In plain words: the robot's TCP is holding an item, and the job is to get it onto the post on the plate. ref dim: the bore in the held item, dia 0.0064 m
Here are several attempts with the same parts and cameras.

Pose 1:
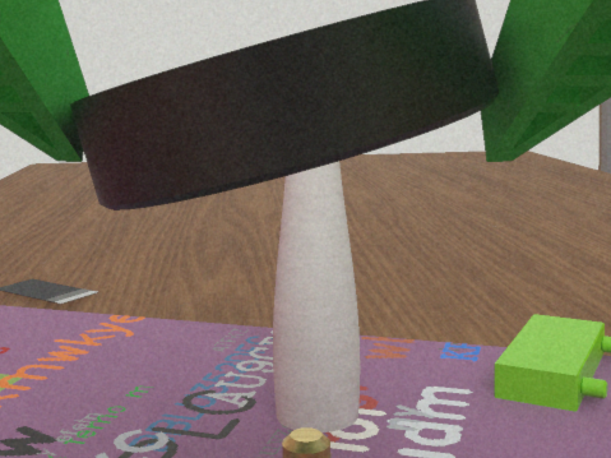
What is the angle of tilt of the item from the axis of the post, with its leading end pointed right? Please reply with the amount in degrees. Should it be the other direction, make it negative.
14.4
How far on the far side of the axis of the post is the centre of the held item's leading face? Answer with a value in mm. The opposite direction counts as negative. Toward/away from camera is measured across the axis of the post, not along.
4
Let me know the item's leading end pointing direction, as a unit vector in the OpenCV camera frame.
[0.27, 0.96, 0.06]

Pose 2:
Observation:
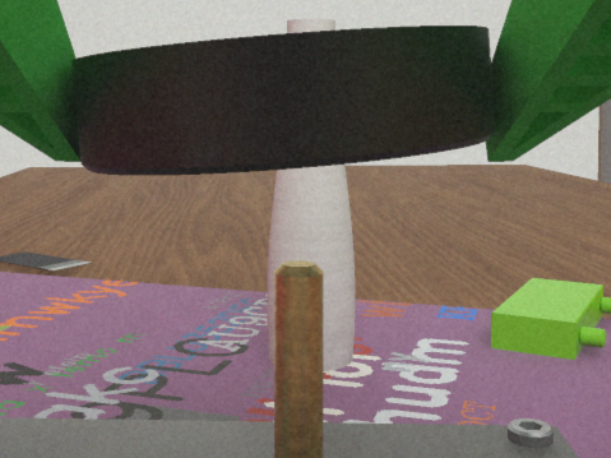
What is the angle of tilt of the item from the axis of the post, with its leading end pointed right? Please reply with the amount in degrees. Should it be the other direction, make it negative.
4.4
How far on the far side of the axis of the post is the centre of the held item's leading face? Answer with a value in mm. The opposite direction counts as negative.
4
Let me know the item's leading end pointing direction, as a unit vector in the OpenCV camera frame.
[0.08, 1.00, 0.05]
